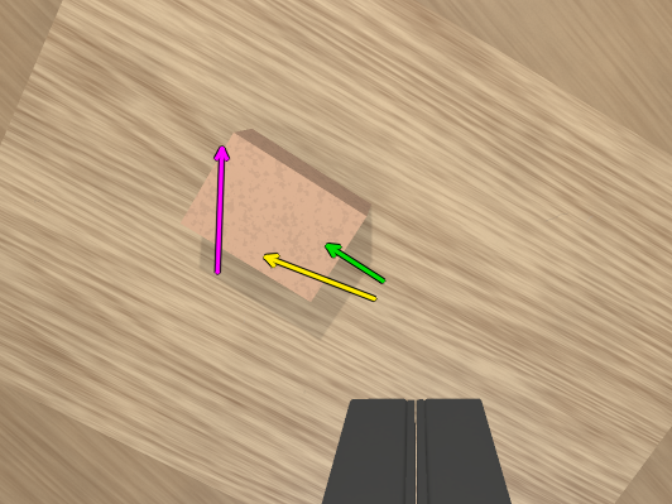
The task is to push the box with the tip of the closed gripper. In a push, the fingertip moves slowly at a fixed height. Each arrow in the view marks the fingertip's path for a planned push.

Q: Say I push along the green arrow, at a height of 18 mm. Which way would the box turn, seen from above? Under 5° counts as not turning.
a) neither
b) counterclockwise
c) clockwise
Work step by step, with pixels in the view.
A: The push goes from [382, 280] to [328, 245].
In the view, it goes mostly left.
The center of mass is at [280, 213].
The push's line passes through the center of mass.
Pushing left, through the center of mass, slides it with almost no turn.
Answer: a
